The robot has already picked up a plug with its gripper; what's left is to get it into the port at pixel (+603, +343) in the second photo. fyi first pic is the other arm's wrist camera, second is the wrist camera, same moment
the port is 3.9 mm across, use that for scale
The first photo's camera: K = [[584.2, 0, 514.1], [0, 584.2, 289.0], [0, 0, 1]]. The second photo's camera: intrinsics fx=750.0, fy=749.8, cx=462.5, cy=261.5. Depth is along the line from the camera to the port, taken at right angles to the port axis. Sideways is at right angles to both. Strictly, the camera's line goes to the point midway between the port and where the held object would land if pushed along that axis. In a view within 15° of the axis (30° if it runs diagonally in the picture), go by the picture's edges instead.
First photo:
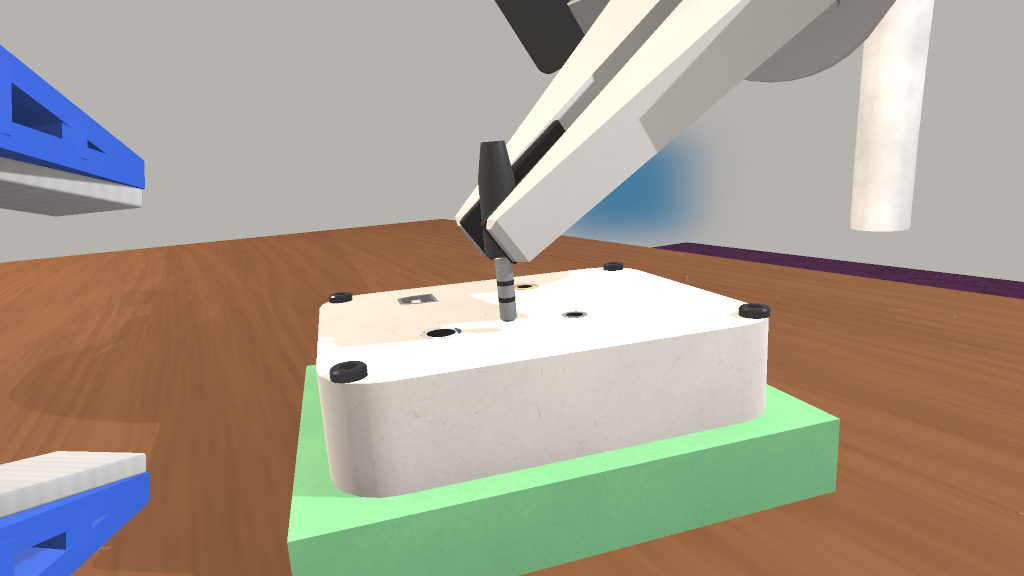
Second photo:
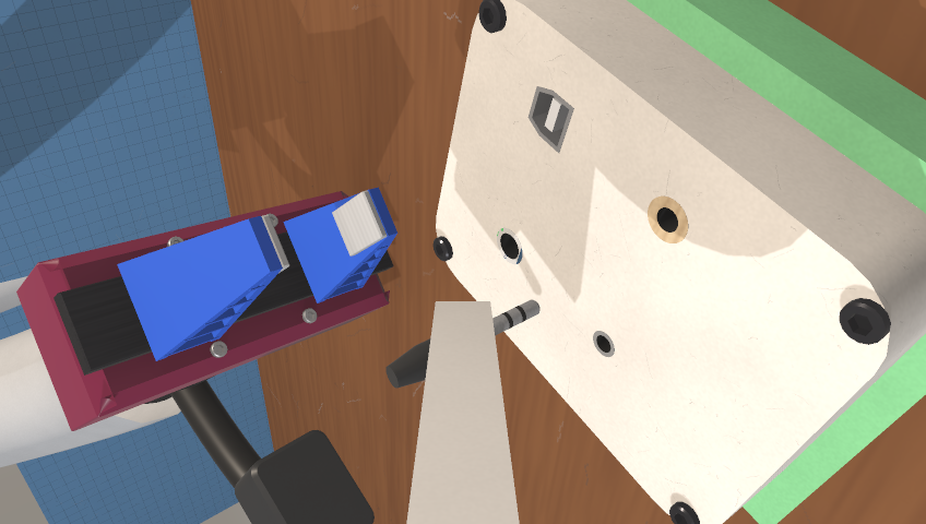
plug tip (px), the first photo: [508, 320]
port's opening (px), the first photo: [574, 314]
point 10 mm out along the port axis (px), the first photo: [573, 271]
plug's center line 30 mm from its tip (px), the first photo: [495, 173]
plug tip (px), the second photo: [536, 306]
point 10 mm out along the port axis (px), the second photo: [568, 365]
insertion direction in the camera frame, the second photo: [0.79, -0.36, 0.50]
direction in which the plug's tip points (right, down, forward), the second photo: [0.81, -0.35, 0.46]
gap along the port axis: 2.2 mm
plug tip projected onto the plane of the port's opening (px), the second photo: [543, 302]
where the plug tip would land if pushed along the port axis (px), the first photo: [509, 330]
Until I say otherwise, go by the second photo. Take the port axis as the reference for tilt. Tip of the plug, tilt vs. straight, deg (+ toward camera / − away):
2°
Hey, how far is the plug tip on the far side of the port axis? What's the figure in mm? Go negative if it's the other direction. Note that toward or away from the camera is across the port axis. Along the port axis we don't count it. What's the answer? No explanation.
11.1
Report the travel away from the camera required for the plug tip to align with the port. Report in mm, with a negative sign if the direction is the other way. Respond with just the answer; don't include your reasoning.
-11.1
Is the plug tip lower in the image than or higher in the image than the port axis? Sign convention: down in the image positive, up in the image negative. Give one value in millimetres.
-13.6
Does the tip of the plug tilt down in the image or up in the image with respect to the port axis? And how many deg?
down, 1°
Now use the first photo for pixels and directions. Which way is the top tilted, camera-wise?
Toward the camera.
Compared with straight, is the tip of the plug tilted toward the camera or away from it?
The tip is tilted 2° away from the camera.
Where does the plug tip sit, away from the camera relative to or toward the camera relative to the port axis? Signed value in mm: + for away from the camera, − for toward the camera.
-10.3
